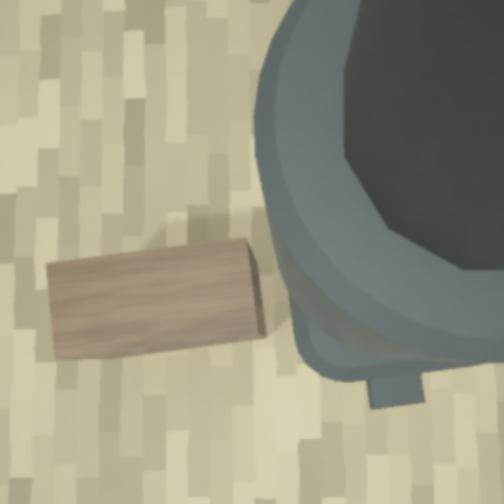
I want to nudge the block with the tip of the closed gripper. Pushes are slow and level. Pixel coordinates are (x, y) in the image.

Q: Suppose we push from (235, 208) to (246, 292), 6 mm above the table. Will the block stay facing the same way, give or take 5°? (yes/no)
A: no
